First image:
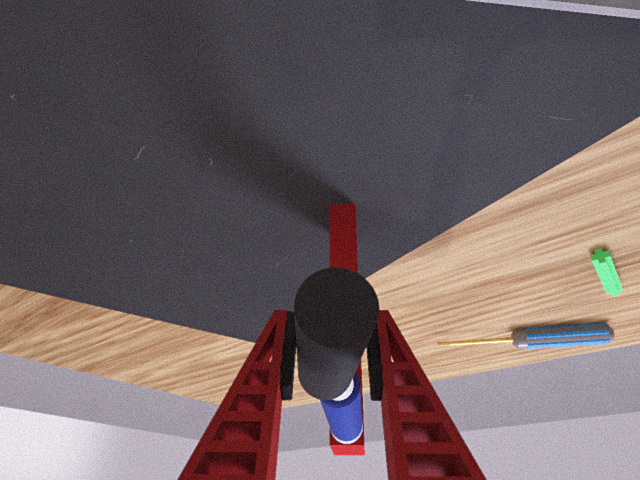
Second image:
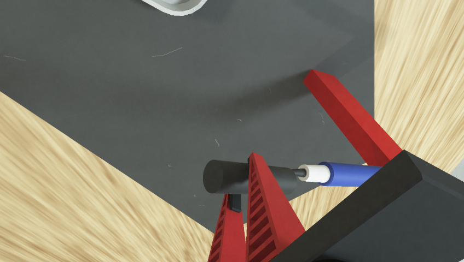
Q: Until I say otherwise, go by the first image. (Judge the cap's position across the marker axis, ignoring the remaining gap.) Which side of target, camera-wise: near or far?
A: Near.
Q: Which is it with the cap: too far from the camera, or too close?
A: Too close to the camera, 4 mm.
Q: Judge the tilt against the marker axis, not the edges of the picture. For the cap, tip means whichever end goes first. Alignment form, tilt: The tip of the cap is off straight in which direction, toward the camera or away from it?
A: The tip is off straight by 5° away from the camera.
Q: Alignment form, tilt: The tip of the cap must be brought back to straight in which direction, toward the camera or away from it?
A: The tip must be brought back 5° toward the camera.
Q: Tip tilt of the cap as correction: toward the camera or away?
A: As correction, the tip should be tilted 5° toward the camera.
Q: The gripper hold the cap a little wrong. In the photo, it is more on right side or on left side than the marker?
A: Left side
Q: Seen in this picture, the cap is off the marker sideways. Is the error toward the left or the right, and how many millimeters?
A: Toward the left, 2 mm
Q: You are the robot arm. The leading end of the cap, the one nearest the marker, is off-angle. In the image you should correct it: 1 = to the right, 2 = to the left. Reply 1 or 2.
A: 1
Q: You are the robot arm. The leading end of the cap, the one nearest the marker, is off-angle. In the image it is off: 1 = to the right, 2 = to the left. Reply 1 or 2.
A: 2
